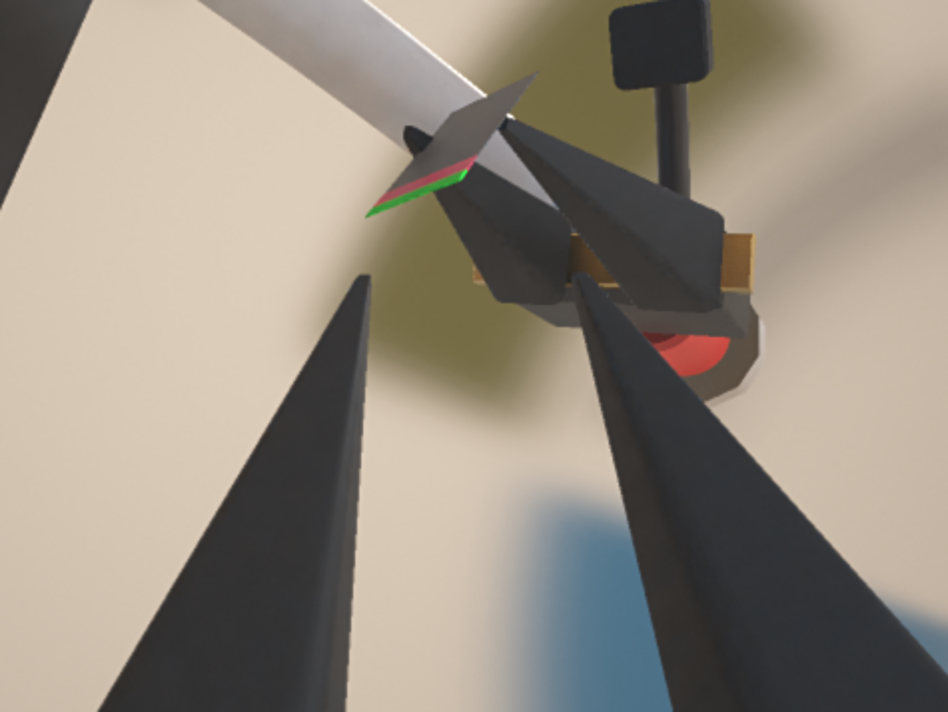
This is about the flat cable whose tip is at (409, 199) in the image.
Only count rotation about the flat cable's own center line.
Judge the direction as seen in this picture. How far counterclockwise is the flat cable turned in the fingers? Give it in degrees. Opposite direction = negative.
18
